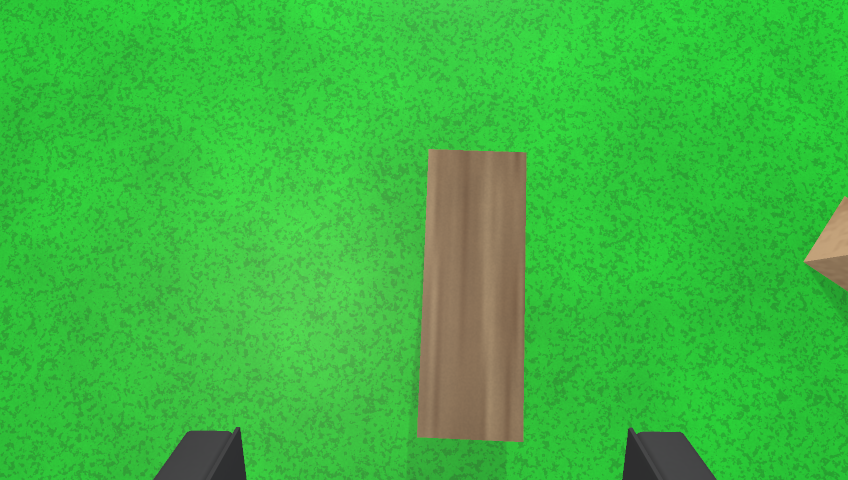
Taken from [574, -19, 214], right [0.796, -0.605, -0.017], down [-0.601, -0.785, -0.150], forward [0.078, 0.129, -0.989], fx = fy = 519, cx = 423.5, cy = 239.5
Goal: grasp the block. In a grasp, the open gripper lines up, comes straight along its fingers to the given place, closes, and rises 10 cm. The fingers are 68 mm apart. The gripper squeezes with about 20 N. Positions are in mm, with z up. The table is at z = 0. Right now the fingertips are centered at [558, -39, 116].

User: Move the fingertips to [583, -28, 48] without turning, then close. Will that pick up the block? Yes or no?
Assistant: No

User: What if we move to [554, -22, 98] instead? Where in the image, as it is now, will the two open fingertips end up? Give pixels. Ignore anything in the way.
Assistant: [214, 386] and [525, 387]

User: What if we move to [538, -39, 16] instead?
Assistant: [297, 422] and [482, 423]

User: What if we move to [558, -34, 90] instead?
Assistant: [271, 412] and [565, 413]
